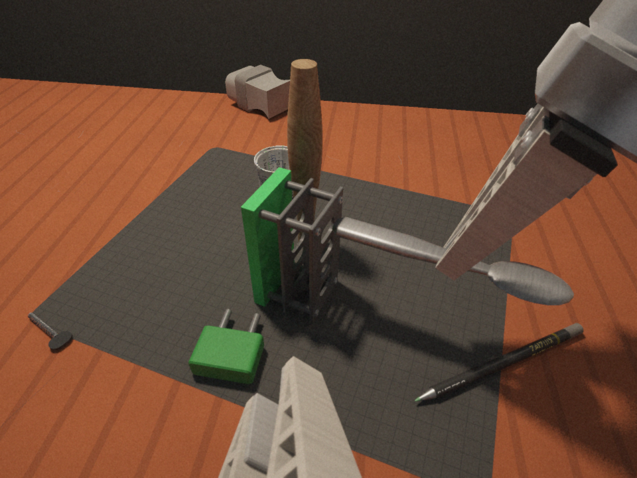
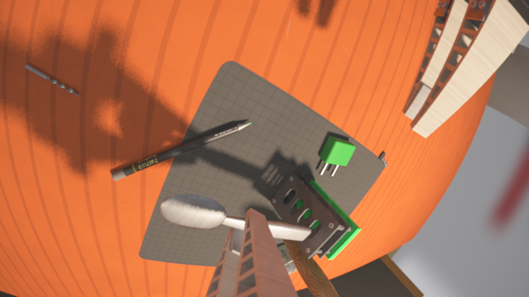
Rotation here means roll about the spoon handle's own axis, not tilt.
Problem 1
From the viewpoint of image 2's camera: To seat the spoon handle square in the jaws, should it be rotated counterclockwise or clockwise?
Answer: clockwise
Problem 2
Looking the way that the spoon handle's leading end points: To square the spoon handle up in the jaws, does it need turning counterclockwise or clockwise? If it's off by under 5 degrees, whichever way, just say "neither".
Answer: clockwise
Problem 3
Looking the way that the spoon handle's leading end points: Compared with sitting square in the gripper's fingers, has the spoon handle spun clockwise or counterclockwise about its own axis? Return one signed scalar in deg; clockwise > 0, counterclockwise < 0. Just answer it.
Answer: -9.0
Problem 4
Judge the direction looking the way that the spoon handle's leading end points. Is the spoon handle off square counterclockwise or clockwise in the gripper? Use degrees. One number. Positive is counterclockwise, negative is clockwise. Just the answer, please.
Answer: 9.0
